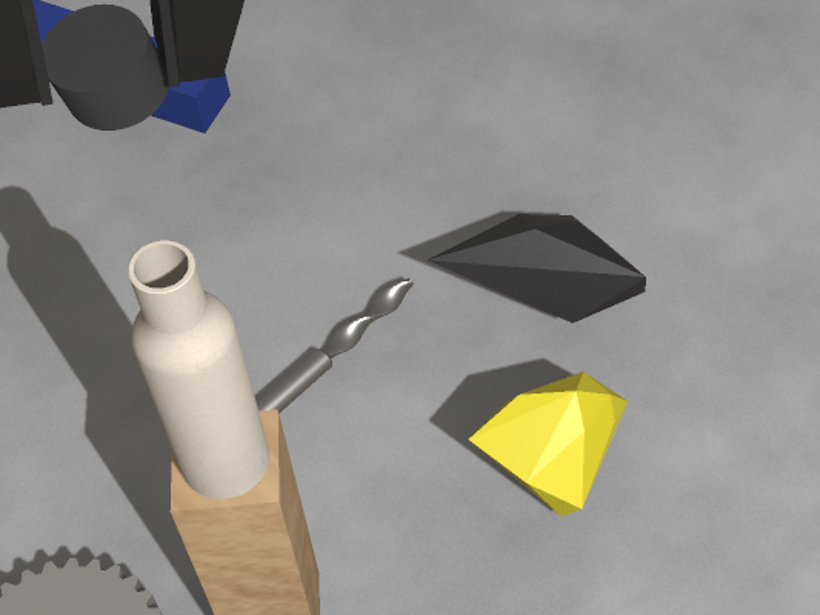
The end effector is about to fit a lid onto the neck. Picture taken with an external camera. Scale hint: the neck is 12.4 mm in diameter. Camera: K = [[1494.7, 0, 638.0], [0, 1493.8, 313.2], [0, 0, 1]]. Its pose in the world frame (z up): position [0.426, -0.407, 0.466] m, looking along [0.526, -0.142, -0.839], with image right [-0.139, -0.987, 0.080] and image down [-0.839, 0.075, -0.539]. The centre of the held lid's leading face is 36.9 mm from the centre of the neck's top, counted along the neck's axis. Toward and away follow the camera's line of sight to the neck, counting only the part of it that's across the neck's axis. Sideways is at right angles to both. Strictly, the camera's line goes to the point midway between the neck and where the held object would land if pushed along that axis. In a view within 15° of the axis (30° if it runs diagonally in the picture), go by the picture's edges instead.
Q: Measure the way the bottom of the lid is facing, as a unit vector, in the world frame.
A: [0.09, -0.14, -0.99]
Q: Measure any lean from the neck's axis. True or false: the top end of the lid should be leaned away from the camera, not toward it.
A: True
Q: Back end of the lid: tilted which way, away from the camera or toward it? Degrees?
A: Toward the camera, 3°
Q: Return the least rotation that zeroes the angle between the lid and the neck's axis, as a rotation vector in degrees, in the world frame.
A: [8, 5, 0]
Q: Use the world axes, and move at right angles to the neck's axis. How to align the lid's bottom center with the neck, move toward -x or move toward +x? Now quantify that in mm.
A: -x, 12 mm
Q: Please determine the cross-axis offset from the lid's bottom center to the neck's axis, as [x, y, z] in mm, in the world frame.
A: [-12.1, -0.7, 0.0]
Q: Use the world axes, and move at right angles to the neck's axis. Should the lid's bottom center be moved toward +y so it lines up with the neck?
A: no
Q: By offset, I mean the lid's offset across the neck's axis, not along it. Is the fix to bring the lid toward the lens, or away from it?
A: Toward the lens, 12 mm.
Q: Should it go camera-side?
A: Yes.
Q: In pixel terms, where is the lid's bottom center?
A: [118, 88]
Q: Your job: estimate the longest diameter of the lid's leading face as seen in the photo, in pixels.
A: 106 px
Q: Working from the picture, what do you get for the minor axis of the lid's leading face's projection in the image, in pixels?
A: 81 px
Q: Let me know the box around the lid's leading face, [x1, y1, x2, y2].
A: [67, 46, 169, 131]
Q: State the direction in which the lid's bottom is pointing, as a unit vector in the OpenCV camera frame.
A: [0.05, 0.45, 0.89]
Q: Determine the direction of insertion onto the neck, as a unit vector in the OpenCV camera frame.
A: [-0.08, 0.54, 0.84]
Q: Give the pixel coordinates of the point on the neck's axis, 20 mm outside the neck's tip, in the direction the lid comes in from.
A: [140, 202]
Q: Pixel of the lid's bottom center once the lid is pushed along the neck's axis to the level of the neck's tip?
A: [159, 215]
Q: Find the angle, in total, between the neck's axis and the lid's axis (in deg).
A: 10°
